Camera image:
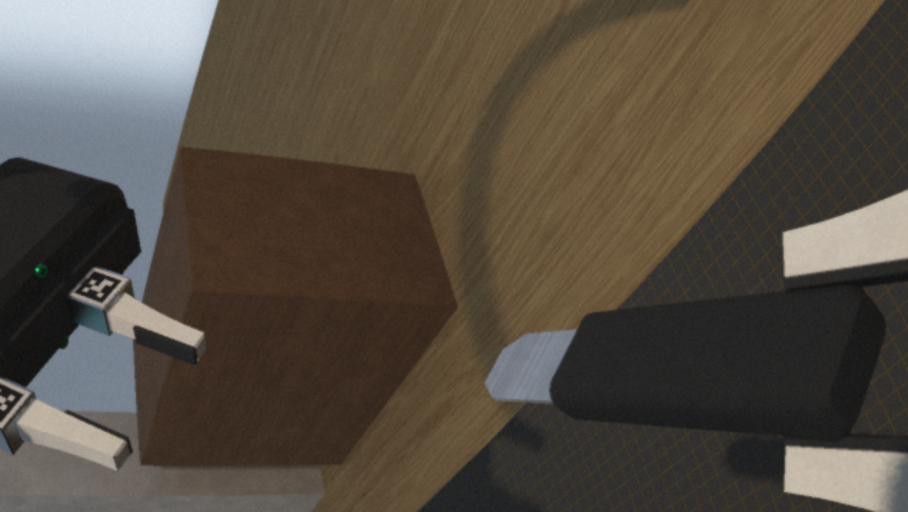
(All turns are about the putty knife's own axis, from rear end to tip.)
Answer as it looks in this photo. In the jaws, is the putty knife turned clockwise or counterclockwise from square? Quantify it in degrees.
clockwise, 31°

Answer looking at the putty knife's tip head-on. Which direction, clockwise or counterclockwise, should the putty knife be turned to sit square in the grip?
clockwise

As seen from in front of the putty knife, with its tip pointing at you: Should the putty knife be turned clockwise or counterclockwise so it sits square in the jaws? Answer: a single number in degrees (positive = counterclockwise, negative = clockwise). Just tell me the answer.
-31

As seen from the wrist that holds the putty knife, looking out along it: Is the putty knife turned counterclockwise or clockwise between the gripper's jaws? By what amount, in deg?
clockwise, 31°

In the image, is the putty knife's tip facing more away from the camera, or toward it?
away
